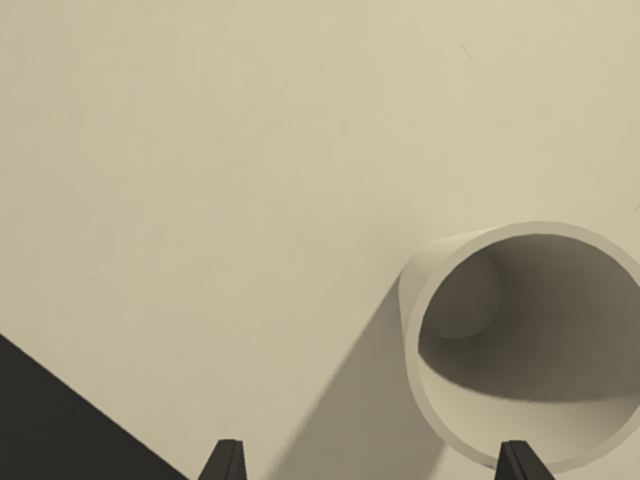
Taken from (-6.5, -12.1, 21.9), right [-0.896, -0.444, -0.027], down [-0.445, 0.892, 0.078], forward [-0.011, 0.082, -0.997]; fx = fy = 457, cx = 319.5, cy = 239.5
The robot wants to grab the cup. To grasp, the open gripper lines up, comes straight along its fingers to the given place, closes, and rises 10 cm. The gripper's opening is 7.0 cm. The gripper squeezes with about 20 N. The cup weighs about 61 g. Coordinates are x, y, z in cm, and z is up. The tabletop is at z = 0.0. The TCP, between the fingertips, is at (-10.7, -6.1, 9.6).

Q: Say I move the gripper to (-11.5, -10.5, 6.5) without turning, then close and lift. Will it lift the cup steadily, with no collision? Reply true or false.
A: true
